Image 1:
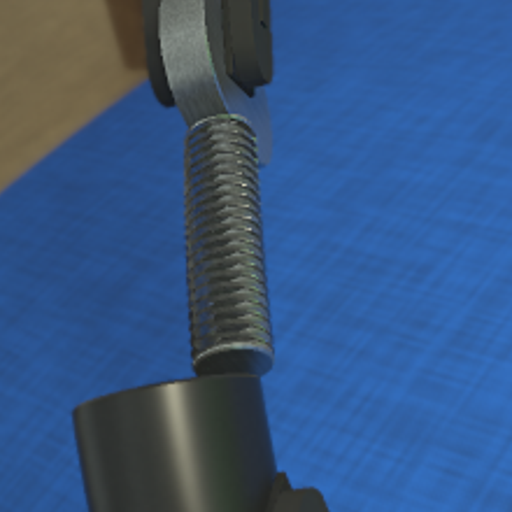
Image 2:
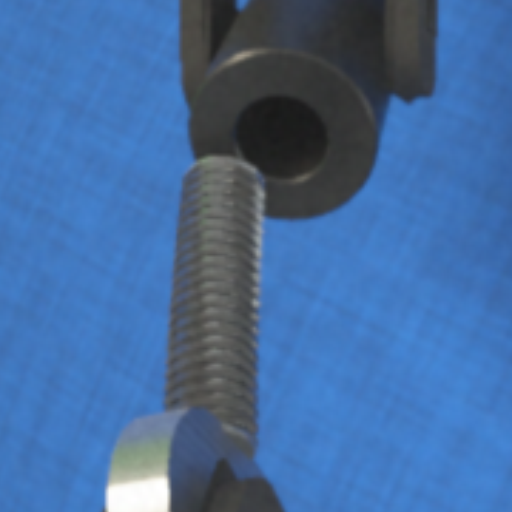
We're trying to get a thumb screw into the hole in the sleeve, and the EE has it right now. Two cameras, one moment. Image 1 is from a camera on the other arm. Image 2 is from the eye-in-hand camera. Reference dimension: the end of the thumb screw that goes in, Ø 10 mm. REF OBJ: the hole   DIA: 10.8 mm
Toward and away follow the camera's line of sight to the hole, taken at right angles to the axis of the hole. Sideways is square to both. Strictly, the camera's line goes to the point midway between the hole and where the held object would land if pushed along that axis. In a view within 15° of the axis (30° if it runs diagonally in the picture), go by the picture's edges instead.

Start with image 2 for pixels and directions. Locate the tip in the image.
x=223, y=182

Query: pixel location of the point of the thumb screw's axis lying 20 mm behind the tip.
x=213, y=334

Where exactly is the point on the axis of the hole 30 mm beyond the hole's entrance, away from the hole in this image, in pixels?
x=221, y=314

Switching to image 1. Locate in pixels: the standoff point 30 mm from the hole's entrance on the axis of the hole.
x=138, y=138

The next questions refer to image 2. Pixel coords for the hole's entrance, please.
x=281, y=140

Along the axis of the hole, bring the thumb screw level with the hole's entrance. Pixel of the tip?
x=226, y=175

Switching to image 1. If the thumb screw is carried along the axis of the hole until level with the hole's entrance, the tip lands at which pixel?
x=236, y=381

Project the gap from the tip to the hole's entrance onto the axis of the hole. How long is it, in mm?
1.6 mm

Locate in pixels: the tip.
x=234, y=367

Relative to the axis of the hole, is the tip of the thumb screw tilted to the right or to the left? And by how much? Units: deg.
Left, 4°

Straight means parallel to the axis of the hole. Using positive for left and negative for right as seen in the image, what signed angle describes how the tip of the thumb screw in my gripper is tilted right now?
4°

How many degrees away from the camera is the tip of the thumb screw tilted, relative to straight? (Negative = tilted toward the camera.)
-18°

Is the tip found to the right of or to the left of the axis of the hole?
Right

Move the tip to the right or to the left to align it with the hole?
Left

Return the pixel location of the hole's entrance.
x=165, y=393

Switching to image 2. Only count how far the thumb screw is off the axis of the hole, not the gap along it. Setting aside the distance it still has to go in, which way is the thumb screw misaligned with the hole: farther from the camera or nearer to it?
Farther

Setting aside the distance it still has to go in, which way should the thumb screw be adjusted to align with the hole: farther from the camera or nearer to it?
Nearer
